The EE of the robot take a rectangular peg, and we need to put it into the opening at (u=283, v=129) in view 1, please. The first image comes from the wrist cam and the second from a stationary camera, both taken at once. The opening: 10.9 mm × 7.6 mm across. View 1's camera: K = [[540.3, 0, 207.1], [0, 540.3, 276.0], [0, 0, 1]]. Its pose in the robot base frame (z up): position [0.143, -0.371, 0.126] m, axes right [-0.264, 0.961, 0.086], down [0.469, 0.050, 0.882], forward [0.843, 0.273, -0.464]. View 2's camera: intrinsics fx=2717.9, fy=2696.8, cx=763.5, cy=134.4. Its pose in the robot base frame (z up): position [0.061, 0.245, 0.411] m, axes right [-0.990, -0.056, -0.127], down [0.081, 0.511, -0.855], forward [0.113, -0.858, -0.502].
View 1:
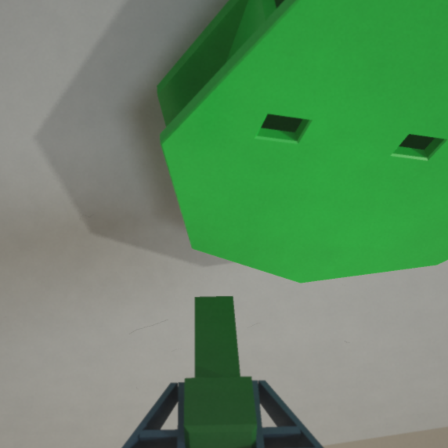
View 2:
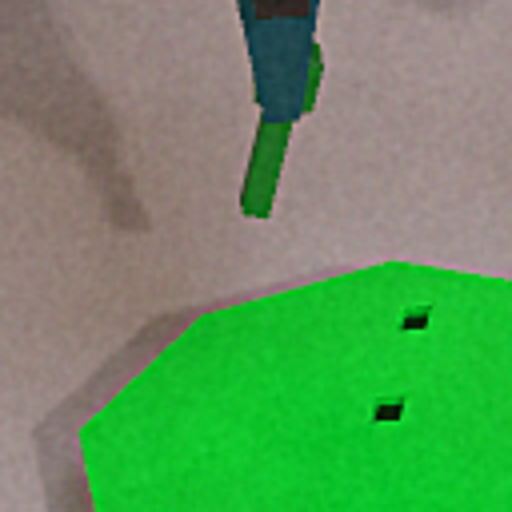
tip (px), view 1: (213, 305)
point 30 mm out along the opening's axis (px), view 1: (303, 233)
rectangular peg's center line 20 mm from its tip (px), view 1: (216, 359)
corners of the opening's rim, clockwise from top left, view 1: (267, 115), (310, 121), (297, 142), (256, 137)
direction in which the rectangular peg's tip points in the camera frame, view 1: [-0.02, -0.60, 0.80]
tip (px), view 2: (254, 208)
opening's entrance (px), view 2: (413, 317)
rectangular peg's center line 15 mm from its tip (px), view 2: (267, 156)
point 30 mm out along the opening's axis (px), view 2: (390, 218)
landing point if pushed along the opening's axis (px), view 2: (280, 306)
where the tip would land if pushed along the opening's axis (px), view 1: (204, 213)
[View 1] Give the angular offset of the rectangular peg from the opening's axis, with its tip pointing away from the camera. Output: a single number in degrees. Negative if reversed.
25
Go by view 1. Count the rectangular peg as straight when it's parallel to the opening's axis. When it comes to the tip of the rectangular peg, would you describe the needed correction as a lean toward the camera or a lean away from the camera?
Toward
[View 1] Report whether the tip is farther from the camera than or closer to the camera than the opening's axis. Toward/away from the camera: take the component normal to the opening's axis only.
farther
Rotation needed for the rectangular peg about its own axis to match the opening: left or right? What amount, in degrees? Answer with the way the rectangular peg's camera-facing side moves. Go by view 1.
15° right
